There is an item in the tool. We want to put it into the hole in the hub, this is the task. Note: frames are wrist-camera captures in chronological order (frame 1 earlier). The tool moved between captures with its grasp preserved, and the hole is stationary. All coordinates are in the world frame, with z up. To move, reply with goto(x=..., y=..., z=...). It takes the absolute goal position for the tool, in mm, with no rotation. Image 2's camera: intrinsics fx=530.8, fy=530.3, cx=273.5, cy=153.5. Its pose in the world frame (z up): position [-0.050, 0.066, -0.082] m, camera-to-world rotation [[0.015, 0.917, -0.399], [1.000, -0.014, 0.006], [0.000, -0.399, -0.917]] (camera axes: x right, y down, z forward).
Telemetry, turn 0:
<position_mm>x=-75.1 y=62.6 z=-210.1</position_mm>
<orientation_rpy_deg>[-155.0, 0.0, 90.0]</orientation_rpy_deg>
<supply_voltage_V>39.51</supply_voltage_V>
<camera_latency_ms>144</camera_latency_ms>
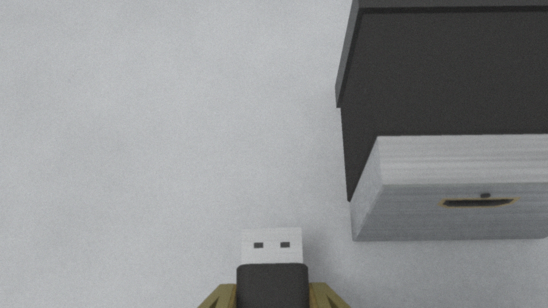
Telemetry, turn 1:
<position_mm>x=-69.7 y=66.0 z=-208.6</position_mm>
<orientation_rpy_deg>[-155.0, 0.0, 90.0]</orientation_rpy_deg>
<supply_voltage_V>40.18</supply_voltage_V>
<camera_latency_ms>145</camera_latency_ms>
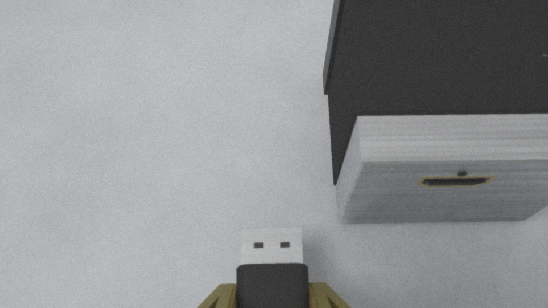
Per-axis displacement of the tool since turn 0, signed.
x=5.4 y=3.4 z=1.5
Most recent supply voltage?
40.18 V
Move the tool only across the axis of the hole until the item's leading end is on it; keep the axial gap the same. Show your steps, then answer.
Now at x=-69.7 y=66.0 z=-208.6
Move by x=0.0 y=40.4 z=13.4
x: -69.7 + 0.0 = -69.7
y: 66.0 + 40.4 = 106.4
z: -208.6 + 13.4 = -195.2
=> goto(x=-69.7, y=106.4, z=-195.2)
